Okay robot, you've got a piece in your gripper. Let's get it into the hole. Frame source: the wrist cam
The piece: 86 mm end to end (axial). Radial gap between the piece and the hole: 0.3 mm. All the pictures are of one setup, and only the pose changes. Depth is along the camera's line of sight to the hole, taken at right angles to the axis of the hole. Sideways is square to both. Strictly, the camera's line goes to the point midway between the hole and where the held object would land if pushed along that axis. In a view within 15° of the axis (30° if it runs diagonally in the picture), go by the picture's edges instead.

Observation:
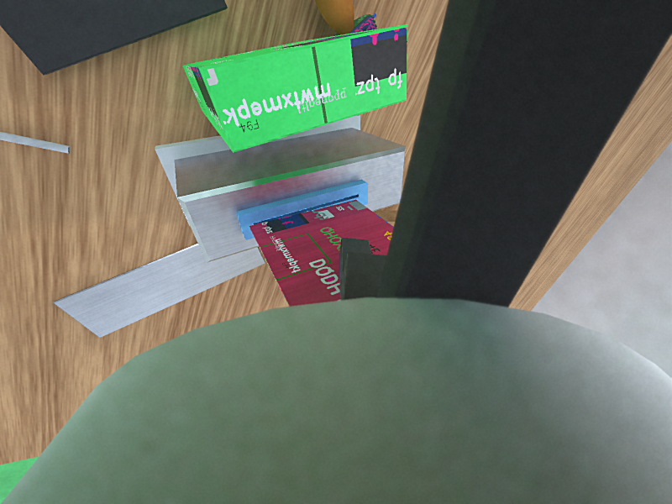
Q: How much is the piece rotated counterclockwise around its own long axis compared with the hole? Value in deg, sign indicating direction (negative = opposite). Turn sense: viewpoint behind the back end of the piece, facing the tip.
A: -1.9
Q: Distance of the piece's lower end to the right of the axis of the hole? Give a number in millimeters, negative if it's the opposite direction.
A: -2.2
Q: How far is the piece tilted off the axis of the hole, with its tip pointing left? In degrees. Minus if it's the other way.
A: 0.0
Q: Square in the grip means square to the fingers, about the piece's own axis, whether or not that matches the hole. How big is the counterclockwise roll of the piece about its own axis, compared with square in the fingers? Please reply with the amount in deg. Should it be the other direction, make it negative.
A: 9.0
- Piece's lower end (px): [306, 212]
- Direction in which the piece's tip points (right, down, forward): [-0.46, -0.52, 0.72]
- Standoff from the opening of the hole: 1.6 mm

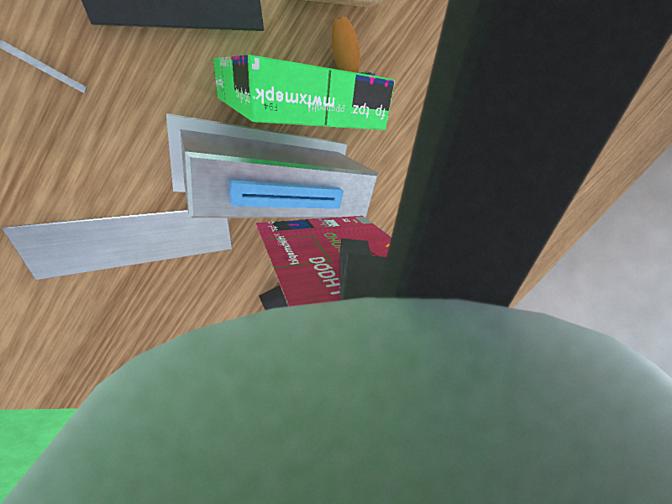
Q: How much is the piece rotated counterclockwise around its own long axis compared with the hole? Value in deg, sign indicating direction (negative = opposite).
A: 6.2
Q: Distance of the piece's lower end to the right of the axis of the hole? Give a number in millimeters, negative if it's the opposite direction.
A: -0.2
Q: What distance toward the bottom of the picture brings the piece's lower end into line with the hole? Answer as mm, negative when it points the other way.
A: 0.2
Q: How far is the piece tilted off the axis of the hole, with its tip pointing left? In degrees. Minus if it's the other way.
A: -4.3
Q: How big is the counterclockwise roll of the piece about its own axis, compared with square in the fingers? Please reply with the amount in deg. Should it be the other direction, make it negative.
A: 0.2
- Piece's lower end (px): [313, 219]
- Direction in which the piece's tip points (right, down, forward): [-0.39, -0.47, 0.79]
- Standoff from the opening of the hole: 30.7 mm

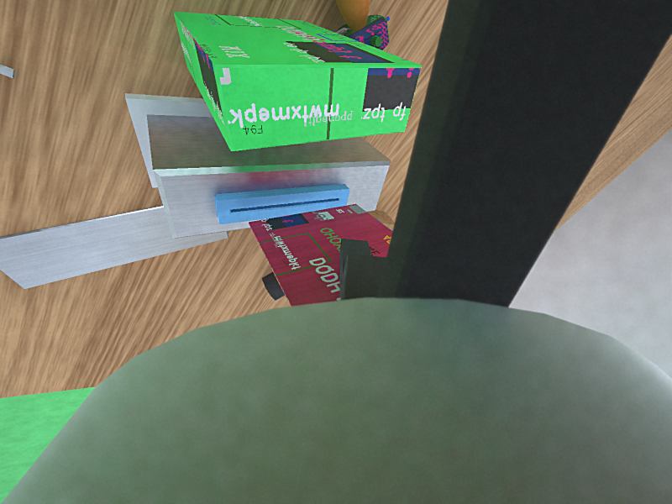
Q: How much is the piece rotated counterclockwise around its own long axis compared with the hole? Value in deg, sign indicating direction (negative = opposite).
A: 3.6
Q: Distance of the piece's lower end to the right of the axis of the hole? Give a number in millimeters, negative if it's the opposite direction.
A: 4.4
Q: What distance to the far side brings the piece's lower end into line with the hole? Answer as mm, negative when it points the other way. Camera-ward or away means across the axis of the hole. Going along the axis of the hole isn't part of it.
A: -2.6
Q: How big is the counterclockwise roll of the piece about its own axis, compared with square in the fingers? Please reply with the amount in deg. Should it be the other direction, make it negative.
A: 4.4
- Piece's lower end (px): [306, 212]
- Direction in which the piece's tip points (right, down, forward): [-0.46, -0.52, 0.72]
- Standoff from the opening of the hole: 8.0 mm

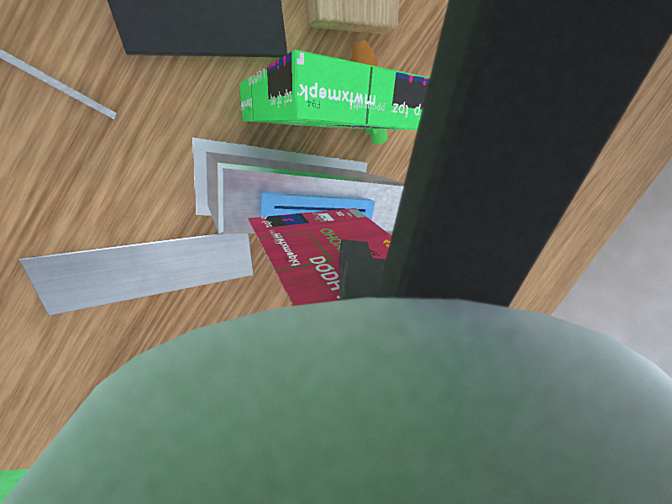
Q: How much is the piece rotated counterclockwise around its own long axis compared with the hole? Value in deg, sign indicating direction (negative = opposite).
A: 6.9
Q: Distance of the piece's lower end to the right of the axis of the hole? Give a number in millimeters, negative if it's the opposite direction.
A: -15.4
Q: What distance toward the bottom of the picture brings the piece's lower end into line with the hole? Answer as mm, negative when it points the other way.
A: 3.4
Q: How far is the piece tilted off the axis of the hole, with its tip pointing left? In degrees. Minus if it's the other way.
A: -0.7
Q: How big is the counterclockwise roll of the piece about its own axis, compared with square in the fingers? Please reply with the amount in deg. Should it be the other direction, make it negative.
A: 0.0
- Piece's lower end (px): [306, 213]
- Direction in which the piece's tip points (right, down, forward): [-0.46, -0.52, 0.72]
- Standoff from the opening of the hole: 12.4 mm

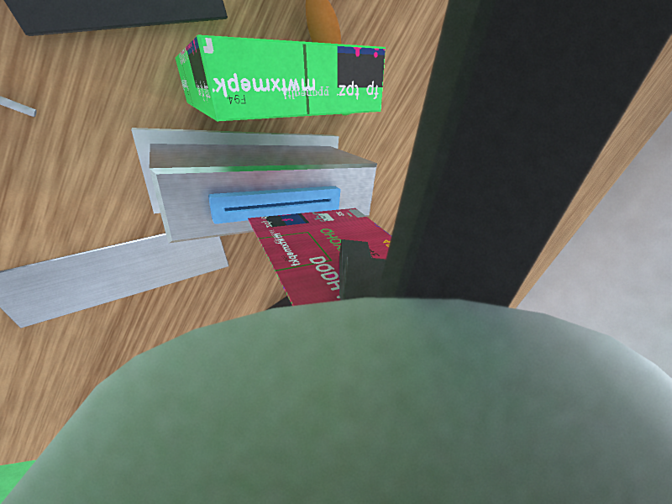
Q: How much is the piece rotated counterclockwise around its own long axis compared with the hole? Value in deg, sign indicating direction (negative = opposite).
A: 0.0
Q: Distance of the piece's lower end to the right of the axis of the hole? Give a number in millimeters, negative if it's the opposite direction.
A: 6.7
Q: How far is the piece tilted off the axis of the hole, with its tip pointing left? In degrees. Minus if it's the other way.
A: -2.7
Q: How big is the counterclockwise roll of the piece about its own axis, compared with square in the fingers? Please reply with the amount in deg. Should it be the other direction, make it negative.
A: 0.0
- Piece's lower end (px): [306, 213]
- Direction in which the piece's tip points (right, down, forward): [-0.46, -0.52, 0.72]
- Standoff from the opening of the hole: 13.0 mm
